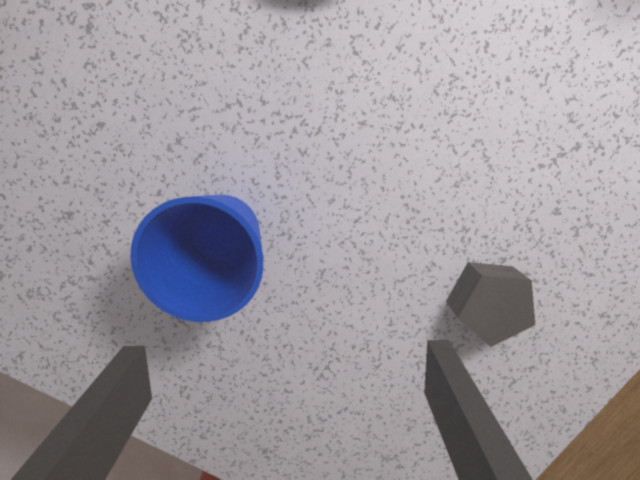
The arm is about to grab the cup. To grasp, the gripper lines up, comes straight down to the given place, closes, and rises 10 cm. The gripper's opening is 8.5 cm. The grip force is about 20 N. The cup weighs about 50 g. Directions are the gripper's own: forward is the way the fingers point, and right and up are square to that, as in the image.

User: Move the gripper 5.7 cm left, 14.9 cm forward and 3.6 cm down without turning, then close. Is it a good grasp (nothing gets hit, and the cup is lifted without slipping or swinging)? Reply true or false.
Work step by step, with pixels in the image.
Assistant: Open fingertips: (153, 293) and (281, 291)
Their height above the table: 3.3 cm
Way in: clear.
The fingers overlap it by 3.7 cm from their tips.
They meet a corner or a slope.
That's too steep for friction to hold.
Answer: false

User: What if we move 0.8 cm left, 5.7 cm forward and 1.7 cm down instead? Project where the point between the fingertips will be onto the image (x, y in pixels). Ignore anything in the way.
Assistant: (278, 330)

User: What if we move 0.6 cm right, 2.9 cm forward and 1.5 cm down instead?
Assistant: (308, 360)

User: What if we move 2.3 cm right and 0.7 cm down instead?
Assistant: (360, 387)

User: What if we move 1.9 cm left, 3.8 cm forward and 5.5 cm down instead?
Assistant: (254, 432)
